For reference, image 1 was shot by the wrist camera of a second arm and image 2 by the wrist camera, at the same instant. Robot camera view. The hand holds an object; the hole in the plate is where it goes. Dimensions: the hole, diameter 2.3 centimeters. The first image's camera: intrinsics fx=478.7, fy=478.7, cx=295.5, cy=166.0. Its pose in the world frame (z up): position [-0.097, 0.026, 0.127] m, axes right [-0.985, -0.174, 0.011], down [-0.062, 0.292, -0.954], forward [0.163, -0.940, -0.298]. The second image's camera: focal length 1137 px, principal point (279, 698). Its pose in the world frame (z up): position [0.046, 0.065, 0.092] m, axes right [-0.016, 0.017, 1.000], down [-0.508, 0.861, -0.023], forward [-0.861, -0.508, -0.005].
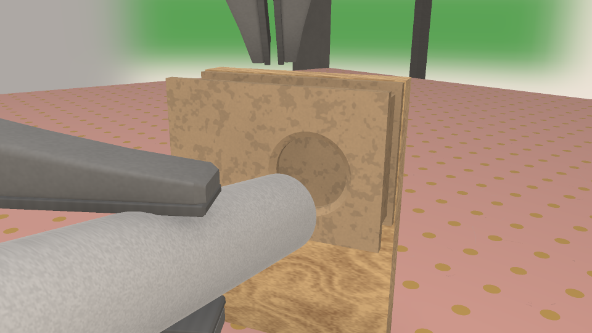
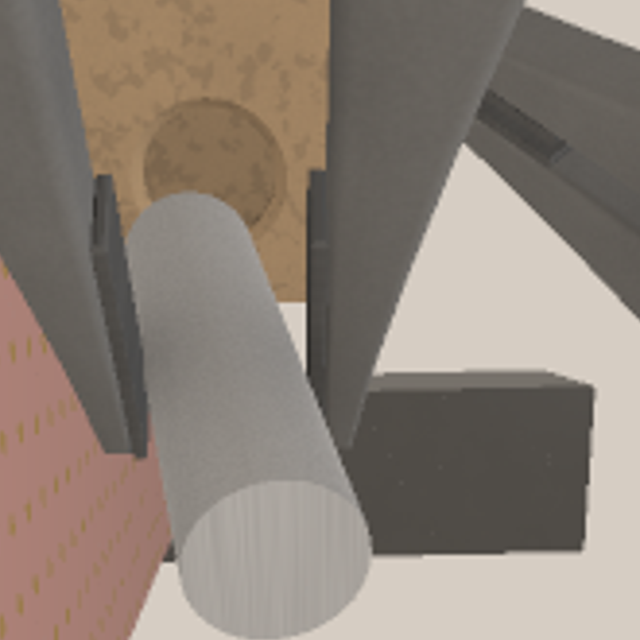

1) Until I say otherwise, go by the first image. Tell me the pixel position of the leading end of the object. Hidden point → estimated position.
(279, 213)
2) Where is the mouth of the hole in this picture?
(308, 174)
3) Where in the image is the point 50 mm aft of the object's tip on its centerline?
(138, 271)
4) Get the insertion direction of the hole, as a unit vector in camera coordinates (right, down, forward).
[0.37, -0.27, 0.89]
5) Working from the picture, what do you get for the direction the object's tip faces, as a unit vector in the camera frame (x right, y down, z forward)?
[0.44, -0.11, 0.89]
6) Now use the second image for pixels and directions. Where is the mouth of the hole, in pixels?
(209, 181)
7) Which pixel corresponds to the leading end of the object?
(189, 259)
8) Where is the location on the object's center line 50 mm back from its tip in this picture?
(233, 413)
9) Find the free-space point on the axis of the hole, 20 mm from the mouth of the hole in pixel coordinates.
(205, 234)
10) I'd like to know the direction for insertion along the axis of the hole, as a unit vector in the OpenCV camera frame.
[-0.01, -0.74, 0.67]
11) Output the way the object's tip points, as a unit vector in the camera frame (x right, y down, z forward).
[-0.17, -0.67, 0.72]
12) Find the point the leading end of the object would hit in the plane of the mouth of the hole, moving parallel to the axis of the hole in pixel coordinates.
(194, 190)
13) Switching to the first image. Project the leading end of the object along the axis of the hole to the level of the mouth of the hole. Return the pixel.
(312, 183)
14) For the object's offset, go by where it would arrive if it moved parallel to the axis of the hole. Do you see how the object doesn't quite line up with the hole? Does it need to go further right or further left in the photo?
It needs to go further left.
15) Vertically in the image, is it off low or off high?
Low
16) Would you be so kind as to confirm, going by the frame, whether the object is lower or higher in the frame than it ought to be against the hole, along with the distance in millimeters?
Lower, 2.6 mm
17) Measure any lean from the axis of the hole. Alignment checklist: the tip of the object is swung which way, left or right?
right
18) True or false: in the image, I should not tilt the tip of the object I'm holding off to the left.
False
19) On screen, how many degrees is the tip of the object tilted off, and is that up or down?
9°, down
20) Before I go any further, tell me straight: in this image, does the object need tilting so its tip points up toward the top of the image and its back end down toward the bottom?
Yes
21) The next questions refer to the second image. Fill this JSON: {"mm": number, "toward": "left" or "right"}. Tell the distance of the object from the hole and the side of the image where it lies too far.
{"mm": 2.3, "toward": "left"}
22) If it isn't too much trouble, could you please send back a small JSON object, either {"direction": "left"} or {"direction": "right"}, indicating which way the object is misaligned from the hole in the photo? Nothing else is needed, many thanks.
{"direction": "left"}
